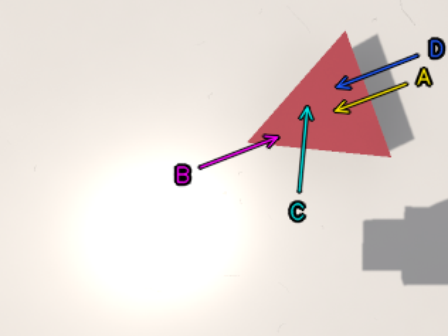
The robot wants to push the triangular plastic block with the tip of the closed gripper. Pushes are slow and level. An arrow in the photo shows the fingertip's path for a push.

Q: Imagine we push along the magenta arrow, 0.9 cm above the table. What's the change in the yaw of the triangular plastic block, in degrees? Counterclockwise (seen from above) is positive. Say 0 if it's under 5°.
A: 0
